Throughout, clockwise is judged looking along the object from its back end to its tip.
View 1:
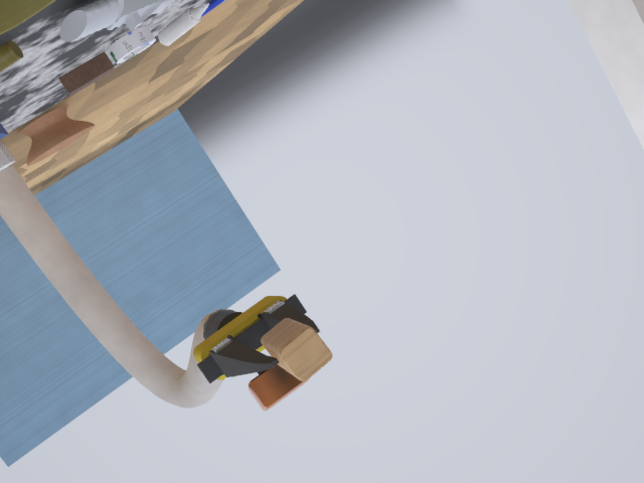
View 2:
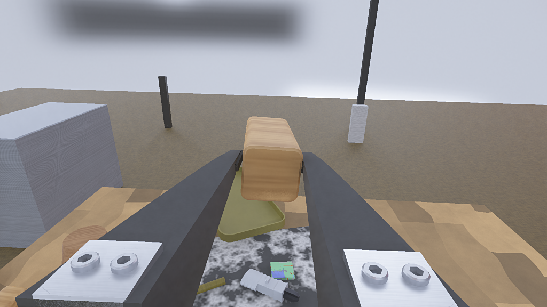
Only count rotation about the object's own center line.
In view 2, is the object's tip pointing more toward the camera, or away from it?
Away
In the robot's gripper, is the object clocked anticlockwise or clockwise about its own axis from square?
Clockwise
